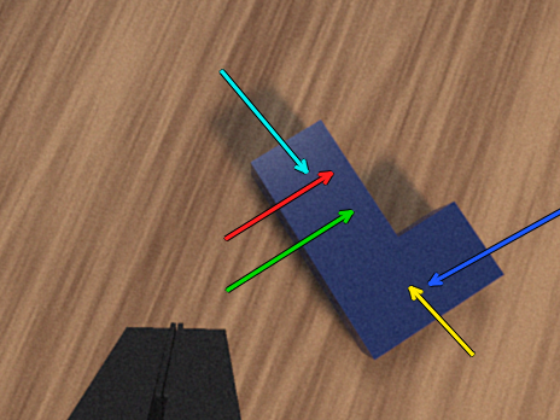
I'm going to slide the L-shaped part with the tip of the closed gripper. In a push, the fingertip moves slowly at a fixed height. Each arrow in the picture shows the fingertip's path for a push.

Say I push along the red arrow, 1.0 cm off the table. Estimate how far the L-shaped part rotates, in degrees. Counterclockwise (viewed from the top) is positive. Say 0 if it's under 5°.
-35
